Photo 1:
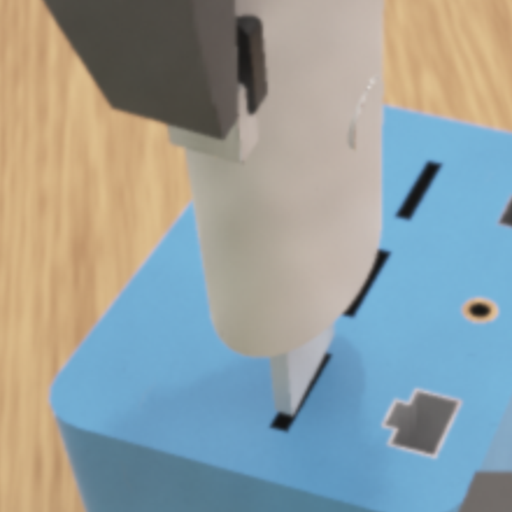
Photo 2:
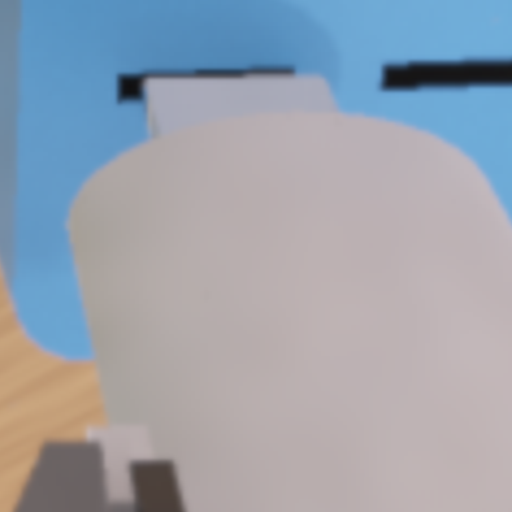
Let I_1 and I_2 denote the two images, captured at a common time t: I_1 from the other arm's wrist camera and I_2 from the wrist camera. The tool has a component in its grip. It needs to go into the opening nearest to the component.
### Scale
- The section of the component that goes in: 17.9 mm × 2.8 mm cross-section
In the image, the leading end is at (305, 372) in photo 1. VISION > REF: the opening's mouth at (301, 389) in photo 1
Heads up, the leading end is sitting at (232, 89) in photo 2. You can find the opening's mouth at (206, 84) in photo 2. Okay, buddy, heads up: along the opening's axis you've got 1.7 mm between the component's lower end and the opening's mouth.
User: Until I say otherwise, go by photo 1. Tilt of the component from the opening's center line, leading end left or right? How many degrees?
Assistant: 1° left
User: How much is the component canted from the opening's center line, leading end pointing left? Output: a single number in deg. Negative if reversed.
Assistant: 1
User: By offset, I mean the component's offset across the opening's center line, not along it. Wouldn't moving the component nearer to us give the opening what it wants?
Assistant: Yes
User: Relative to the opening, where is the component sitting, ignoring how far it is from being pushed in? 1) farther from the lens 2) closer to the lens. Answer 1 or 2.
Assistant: 1
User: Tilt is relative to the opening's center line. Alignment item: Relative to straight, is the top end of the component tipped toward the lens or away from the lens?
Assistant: The top end is tipped 6° toward the lens.
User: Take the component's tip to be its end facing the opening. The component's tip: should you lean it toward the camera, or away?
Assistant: toward
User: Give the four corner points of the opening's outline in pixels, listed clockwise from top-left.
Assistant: (314, 349), (332, 354), (287, 432), (268, 427)
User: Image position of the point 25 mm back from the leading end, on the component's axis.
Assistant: (297, 256)
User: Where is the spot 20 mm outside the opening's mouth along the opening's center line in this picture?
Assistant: (291, 290)
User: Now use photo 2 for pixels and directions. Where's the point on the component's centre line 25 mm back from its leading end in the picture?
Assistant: (281, 219)
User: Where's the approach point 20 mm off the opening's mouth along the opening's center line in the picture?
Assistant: (262, 172)
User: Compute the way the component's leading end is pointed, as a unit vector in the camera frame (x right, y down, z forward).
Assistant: [-0.10, -0.65, 0.76]
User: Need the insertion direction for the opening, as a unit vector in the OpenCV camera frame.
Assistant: [-0.19, -0.59, 0.78]
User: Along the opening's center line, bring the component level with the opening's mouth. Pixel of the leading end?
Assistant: (227, 82)
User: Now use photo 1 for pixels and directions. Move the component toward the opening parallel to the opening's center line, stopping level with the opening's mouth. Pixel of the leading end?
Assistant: (306, 380)
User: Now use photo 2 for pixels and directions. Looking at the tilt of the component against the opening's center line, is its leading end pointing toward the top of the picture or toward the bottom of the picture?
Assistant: Up
